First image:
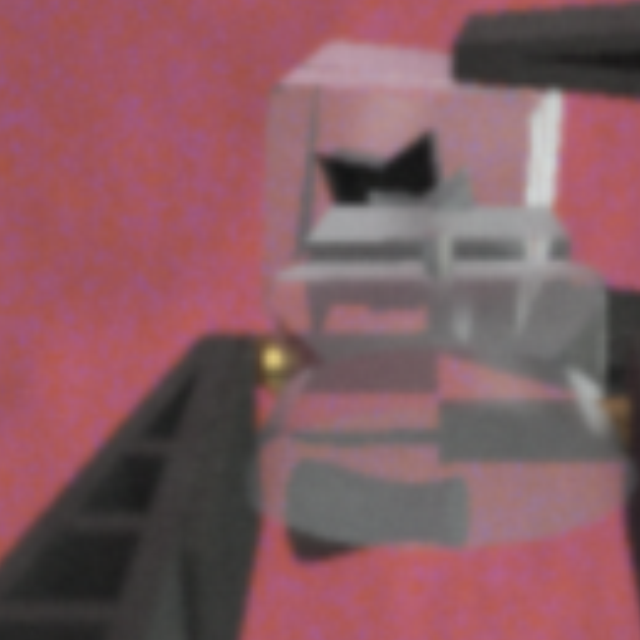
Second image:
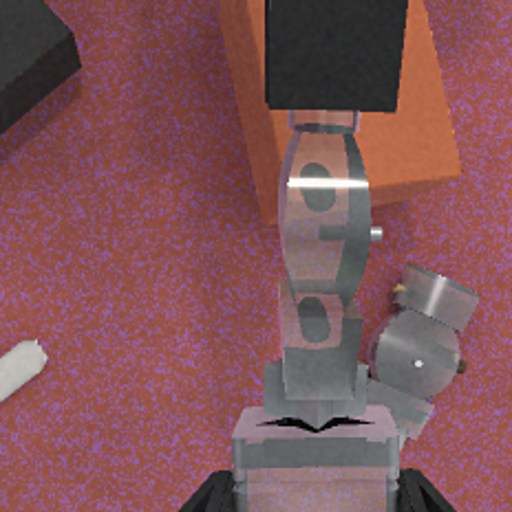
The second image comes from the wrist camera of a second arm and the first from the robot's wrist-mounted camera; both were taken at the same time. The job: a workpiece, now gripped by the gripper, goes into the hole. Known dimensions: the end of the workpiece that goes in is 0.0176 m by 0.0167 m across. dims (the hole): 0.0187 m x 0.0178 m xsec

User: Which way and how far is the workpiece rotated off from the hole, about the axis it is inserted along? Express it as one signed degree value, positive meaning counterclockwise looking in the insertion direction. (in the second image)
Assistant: +4°

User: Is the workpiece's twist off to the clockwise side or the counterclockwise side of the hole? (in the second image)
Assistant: counterclockwise

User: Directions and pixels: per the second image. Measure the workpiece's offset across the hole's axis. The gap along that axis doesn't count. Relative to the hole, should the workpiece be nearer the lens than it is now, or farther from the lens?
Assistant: Farther

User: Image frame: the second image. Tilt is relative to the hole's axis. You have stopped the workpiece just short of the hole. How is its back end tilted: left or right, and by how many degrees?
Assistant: Right, 2°

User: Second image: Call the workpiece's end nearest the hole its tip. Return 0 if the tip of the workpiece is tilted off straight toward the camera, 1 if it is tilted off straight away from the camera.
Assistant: 1

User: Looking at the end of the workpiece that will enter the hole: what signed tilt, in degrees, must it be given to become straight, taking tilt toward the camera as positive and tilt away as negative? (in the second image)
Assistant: 12°
